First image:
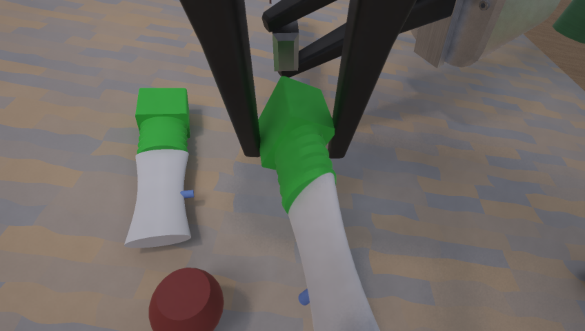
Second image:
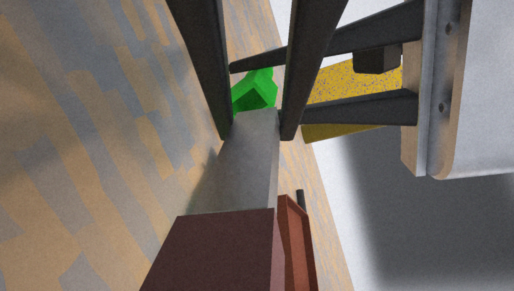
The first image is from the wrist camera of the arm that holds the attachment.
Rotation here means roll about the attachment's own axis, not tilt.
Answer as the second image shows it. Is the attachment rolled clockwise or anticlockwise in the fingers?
anticlockwise
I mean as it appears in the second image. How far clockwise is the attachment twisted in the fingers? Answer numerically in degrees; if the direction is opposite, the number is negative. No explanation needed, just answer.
-27
